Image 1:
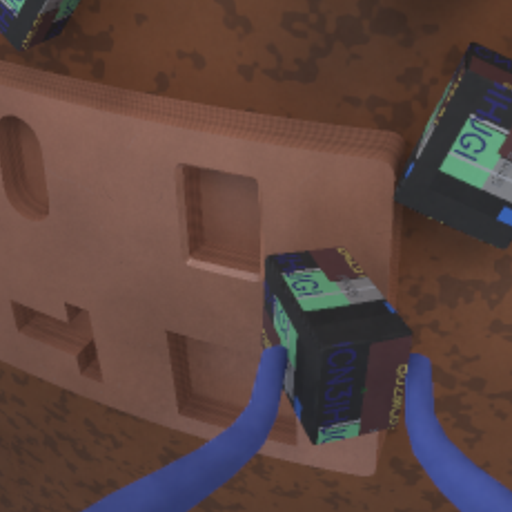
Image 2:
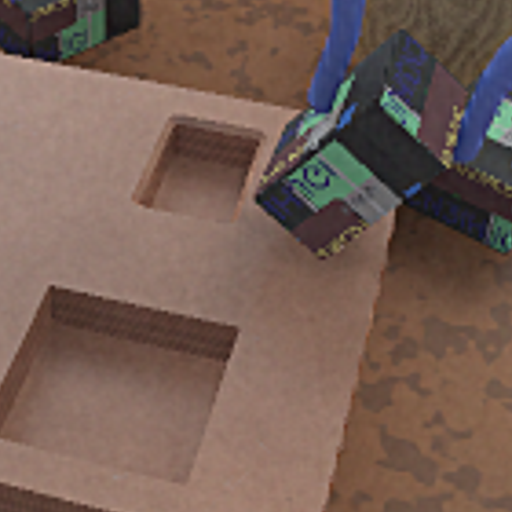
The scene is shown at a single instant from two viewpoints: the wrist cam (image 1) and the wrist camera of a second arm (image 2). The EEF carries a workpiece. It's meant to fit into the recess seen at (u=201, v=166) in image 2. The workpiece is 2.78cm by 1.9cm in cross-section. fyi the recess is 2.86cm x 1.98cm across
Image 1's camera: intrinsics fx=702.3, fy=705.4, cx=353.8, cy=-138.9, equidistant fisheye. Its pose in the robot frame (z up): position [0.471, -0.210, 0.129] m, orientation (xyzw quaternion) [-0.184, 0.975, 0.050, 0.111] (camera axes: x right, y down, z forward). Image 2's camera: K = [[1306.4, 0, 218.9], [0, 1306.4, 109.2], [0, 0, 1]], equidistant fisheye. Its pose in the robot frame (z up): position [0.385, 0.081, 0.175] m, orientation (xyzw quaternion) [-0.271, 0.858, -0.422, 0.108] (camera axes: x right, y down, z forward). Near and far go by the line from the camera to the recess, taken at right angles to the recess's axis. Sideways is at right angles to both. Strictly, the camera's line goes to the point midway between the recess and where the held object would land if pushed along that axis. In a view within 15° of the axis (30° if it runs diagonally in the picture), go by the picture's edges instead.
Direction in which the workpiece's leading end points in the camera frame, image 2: [-0.62, 0.55, 0.56]
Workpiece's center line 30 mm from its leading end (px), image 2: (407, 108)
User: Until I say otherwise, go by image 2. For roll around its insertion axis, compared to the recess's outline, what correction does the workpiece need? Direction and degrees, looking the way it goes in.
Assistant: Counterclockwise 3.8°
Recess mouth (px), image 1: (219, 224)
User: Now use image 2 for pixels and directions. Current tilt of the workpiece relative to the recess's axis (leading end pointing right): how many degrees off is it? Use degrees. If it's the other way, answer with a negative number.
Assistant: -36.1
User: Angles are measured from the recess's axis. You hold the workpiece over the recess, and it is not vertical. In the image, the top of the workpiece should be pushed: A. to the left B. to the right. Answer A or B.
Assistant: A
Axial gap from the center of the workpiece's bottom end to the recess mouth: 9 mm
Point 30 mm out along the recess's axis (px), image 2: (206, 52)
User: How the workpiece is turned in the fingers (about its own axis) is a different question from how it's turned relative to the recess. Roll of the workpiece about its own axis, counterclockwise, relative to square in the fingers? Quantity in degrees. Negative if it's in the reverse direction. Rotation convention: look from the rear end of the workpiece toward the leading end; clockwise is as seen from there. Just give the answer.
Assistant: -3.1
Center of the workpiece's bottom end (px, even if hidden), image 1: (302, 298)
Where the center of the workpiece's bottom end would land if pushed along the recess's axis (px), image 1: (312, 278)
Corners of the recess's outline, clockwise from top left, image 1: (179, 167), (255, 182), (259, 278), (187, 261)
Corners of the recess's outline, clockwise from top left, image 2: (175, 117), (261, 134), (229, 219), (137, 200)
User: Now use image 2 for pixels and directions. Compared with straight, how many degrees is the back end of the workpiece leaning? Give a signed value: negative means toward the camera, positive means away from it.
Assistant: -4.4°
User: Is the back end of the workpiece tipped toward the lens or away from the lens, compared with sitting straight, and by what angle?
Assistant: Toward the lens, 4.4°
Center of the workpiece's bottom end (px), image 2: (303, 191)
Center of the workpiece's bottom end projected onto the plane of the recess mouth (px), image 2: (299, 222)
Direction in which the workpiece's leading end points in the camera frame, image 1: [-0.39, -0.02, 0.92]
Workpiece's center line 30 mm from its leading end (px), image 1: (352, 376)
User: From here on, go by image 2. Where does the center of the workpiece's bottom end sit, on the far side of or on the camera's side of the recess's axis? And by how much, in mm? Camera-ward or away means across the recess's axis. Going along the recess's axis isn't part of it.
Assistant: Camera's side, 15 mm
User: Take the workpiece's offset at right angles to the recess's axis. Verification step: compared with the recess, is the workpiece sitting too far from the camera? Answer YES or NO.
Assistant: NO
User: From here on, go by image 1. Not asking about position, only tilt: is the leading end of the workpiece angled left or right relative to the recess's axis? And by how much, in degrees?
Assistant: Left, 30.5 degrees
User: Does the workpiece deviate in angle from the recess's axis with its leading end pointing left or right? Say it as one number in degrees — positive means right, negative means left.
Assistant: -30.5
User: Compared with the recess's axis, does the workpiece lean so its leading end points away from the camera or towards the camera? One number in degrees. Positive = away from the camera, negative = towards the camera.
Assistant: +20.7
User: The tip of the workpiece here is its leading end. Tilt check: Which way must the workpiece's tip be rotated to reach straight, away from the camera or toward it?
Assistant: The tip must be rotated 20.7° toward the camera.
